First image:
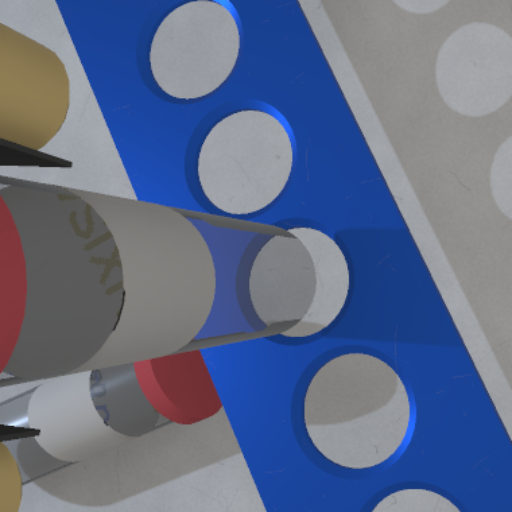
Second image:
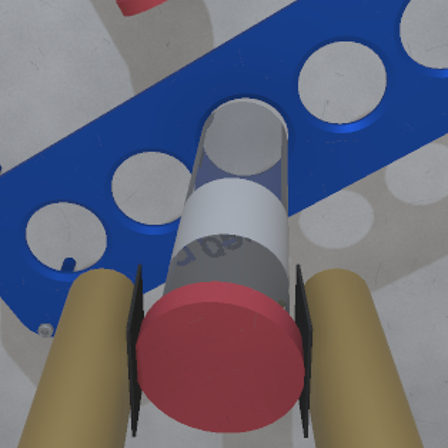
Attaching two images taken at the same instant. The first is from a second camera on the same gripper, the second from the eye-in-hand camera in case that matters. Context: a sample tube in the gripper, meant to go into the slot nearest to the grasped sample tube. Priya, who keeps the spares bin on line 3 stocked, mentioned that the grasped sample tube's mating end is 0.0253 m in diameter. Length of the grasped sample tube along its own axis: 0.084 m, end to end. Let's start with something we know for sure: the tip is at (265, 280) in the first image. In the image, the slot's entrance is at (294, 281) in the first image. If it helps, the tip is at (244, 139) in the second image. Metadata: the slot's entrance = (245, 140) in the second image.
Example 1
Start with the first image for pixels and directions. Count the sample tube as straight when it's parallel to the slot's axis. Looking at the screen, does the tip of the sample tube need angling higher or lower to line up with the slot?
Lower
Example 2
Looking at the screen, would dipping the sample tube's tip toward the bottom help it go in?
Yes
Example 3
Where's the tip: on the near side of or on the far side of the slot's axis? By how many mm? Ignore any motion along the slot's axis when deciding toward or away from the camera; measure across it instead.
far side, 3 mm
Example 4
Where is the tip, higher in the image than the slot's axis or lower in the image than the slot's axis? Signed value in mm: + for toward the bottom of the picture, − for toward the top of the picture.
1
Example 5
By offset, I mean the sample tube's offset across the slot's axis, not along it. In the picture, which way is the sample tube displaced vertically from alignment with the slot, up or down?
Down
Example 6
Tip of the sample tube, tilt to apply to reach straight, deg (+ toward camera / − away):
4.6°
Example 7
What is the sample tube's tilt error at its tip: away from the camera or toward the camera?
The tip is off by 4.6° away from the camera.
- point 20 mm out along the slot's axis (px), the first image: (246, 271)
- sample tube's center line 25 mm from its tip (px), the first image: (201, 280)
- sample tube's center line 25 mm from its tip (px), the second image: (238, 185)
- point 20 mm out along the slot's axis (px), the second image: (248, 171)
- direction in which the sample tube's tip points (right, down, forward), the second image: [0.10, -0.36, 0.93]
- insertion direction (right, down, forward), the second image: [0.01, -0.30, 0.95]
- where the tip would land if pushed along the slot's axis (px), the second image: (243, 129)
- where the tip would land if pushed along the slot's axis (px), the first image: (280, 283)
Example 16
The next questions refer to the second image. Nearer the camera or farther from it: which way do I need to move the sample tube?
Farther from it.
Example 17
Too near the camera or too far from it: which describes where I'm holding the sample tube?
Too near the camera.
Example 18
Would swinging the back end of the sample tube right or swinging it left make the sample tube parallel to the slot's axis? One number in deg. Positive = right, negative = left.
5.7
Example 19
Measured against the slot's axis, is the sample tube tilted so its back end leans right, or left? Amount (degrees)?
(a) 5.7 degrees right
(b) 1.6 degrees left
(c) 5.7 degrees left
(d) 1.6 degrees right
c
